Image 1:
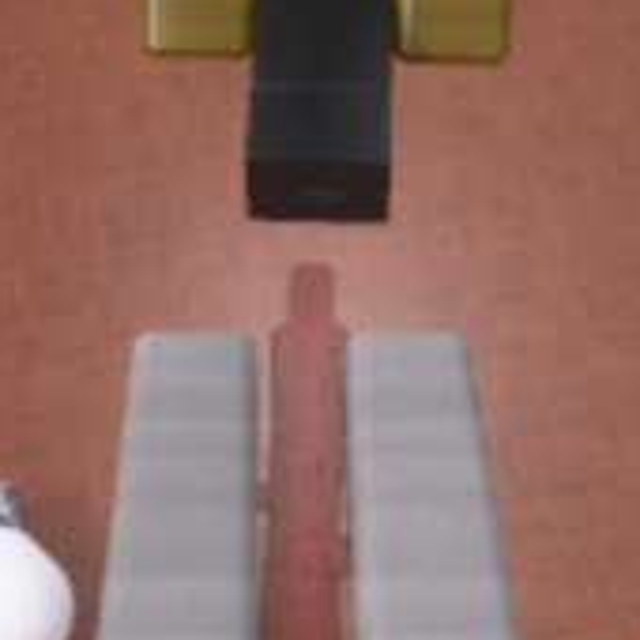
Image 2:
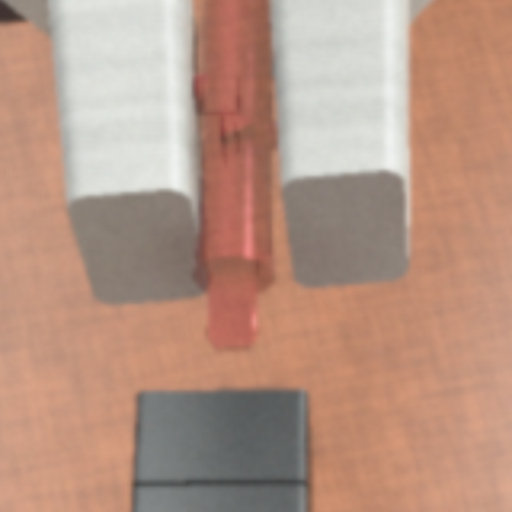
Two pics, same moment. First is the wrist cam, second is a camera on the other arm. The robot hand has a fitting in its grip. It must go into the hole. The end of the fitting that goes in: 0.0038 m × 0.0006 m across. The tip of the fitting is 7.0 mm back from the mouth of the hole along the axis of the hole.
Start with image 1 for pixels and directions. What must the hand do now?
It's lined up and straight, so slide it straight in.
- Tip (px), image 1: (313, 264)
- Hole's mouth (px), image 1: (317, 192)
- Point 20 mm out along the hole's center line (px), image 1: (309, 409)
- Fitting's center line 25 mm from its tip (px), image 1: (302, 560)
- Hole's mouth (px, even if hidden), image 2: (227, 425)
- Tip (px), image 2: (231, 348)
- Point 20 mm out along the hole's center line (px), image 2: (233, 207)
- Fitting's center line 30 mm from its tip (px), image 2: (239, 42)
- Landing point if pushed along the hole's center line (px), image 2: (229, 427)
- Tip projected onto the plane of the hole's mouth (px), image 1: (315, 194)
